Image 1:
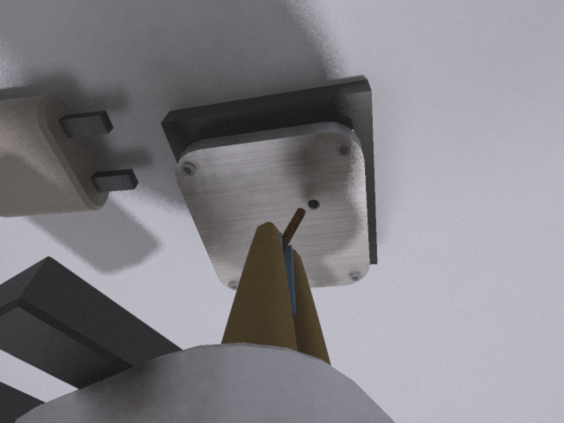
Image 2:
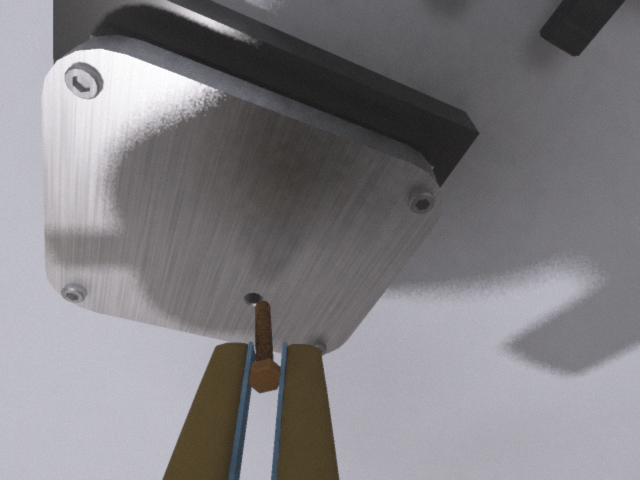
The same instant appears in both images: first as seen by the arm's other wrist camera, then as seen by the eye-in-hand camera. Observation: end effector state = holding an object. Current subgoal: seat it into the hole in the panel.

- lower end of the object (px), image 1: (301, 211)
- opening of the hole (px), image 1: (313, 204)
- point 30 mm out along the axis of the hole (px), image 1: (314, 277)
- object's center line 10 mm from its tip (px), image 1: (289, 232)
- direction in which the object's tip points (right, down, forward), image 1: [0.40, -0.62, 0.67]
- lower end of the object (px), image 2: (262, 306)
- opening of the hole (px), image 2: (253, 299)
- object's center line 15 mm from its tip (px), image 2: (264, 354)
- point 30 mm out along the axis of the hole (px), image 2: (233, 449)
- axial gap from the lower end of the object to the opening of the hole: 4.2 mm
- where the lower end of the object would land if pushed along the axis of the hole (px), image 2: (264, 290)
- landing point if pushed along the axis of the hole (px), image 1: (301, 202)
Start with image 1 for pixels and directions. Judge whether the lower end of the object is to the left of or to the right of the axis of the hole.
left
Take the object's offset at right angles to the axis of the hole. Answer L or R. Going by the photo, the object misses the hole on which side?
L
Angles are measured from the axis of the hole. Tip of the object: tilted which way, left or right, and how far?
20.0° to the right
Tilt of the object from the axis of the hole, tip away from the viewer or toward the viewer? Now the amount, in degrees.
3.4° toward
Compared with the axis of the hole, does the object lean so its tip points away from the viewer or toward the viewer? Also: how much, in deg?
3.4° toward
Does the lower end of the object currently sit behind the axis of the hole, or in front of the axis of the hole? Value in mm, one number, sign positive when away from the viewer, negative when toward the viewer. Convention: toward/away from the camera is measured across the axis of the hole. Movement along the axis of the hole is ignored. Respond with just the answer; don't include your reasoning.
-0.7
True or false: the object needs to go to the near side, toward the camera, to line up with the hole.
False
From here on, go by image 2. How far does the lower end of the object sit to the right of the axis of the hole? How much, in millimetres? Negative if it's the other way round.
2.0
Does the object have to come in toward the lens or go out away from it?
out
